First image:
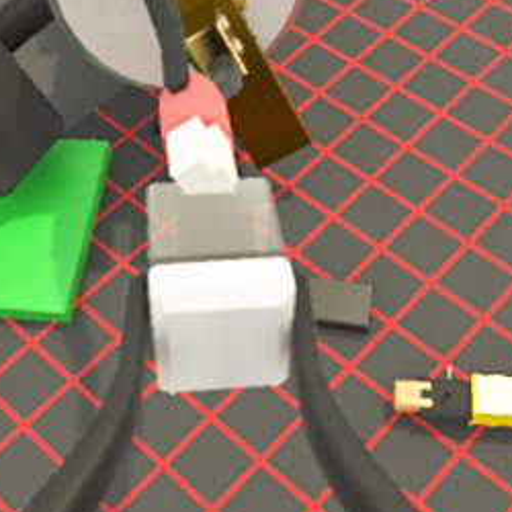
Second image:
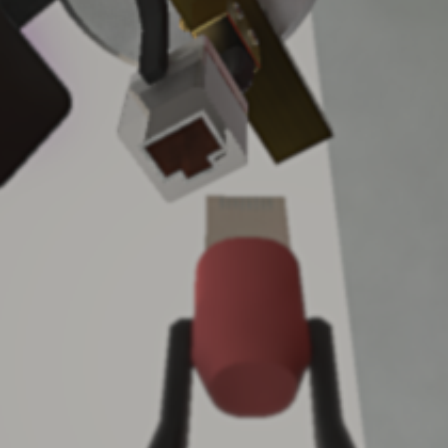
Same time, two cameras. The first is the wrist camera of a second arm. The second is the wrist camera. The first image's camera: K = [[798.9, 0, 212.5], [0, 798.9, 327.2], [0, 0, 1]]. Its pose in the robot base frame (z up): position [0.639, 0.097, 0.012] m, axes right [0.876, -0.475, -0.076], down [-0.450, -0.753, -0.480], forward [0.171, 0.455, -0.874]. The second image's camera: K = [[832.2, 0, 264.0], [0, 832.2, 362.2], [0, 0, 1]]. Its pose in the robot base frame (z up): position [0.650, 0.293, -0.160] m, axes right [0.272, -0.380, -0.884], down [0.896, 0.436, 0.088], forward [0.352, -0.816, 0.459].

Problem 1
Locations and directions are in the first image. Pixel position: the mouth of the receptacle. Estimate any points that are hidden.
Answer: (208, 232)
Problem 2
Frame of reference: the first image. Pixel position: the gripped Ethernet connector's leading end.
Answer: (204, 189)
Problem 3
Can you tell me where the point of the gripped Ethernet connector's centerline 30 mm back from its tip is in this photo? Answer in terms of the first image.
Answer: (193, 111)
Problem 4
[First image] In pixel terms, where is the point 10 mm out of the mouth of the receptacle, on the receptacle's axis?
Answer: (203, 193)
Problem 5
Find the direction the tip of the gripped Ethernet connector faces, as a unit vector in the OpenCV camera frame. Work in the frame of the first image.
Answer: [0.09, 0.67, -0.74]
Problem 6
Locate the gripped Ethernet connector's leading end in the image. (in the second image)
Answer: (245, 214)
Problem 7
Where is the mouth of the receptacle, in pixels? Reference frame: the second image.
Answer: (183, 147)
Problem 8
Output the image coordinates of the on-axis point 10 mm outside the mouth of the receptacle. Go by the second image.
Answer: (179, 176)
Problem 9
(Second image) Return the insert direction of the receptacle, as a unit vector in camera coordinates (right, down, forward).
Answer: [-0.02, -0.68, 0.73]
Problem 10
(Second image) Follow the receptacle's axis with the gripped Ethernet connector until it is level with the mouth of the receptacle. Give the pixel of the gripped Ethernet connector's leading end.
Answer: (245, 124)
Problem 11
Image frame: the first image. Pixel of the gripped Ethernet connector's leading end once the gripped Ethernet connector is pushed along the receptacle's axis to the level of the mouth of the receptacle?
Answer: (218, 293)
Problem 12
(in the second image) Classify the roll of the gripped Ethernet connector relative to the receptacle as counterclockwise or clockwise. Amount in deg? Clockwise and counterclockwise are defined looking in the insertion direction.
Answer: Clockwise, 31 degrees
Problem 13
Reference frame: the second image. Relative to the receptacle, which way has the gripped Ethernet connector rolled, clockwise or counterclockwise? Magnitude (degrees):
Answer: Clockwise, 31 degrees
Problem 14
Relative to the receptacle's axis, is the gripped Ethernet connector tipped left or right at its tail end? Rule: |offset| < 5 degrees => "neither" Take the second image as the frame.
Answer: neither
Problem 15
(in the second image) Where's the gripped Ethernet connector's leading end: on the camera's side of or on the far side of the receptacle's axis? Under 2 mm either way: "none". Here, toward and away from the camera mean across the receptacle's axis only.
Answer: Camera's side
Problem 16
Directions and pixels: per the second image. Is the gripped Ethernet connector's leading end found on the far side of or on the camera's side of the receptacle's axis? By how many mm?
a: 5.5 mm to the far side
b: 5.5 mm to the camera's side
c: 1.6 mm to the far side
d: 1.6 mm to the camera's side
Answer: b
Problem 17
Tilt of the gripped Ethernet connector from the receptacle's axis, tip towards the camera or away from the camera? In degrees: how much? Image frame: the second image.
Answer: Away, 1 degree
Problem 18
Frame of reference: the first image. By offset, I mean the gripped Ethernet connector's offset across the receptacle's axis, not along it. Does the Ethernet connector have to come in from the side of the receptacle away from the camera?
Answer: Yes
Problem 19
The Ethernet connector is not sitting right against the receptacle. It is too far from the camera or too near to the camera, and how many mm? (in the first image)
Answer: Too far from the camera, by 11.9 mm.
